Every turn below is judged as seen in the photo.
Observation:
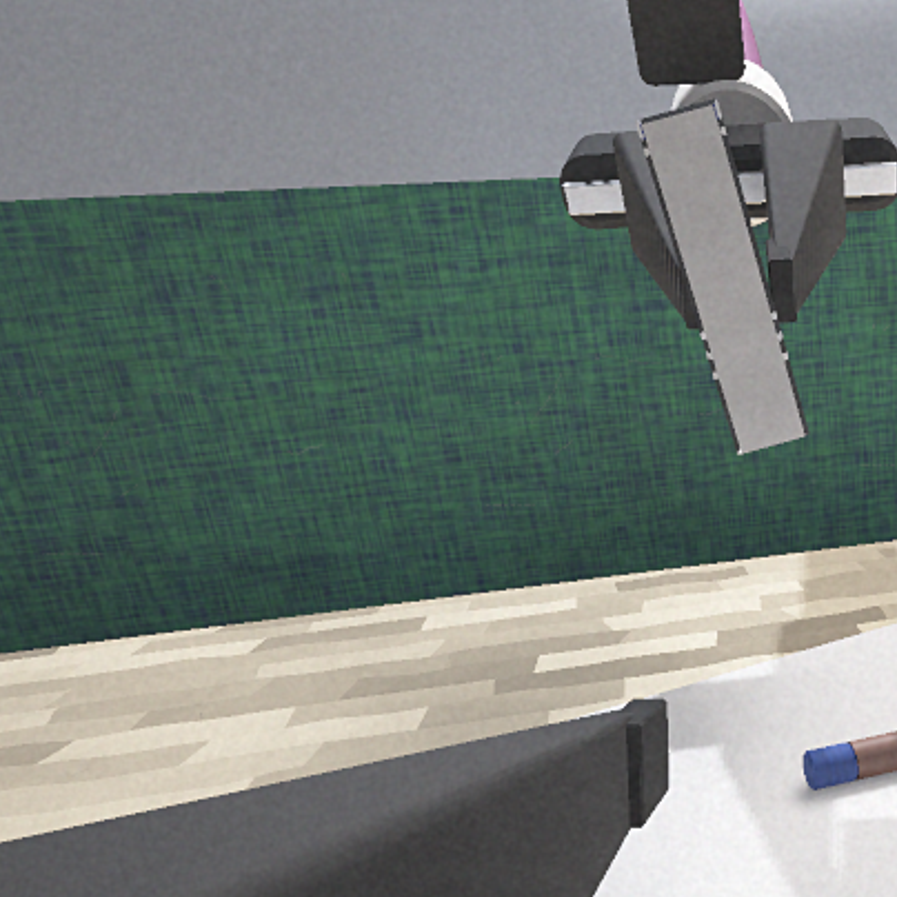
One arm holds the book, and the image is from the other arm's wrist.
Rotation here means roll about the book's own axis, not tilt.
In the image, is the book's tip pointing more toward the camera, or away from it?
Toward
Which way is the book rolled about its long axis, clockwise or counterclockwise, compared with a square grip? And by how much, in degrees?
Counterclockwise, 11°
